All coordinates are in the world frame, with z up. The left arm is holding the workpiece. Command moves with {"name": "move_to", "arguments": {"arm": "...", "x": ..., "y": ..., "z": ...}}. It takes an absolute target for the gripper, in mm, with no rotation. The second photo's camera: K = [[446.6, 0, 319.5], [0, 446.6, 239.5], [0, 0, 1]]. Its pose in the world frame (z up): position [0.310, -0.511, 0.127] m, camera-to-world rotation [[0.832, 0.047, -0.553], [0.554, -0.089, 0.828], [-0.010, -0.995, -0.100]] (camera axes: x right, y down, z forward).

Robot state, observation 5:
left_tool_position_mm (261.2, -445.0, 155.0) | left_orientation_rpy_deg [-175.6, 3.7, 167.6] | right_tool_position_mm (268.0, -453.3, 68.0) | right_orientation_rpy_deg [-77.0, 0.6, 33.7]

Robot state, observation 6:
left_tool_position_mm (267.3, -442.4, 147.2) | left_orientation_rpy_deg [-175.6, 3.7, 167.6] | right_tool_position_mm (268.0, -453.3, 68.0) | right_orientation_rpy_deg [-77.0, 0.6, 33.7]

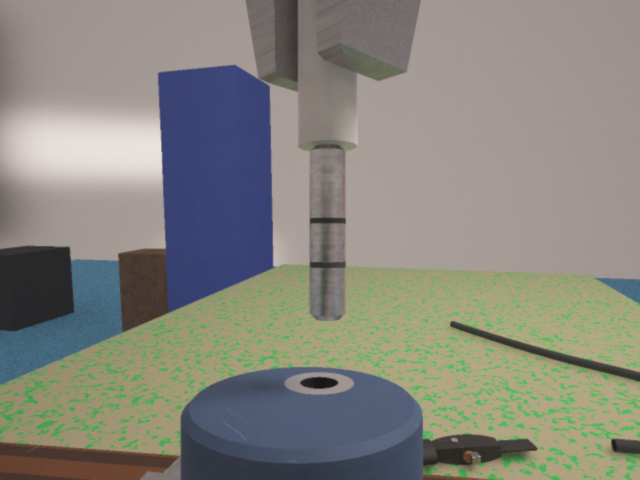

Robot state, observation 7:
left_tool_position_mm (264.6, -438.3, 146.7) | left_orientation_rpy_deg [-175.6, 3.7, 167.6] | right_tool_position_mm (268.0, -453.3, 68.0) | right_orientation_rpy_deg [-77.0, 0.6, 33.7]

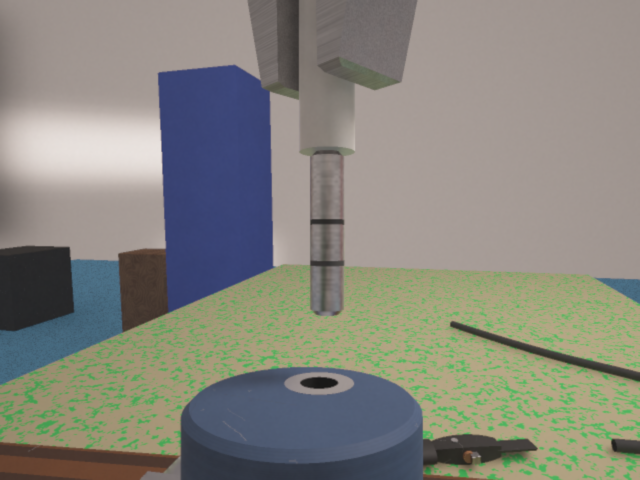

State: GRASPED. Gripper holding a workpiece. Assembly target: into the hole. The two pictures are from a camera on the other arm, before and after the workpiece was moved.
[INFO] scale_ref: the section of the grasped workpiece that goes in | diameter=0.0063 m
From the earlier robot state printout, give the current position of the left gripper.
(264.6, -438.3, 146.7)
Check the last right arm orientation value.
[-77.0, 0.6, 33.7]
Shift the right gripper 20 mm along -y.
{"name": "move_to", "arguments": {"arm": "right", "x": 268.0, "y": -473.3, "z": 68.0}}
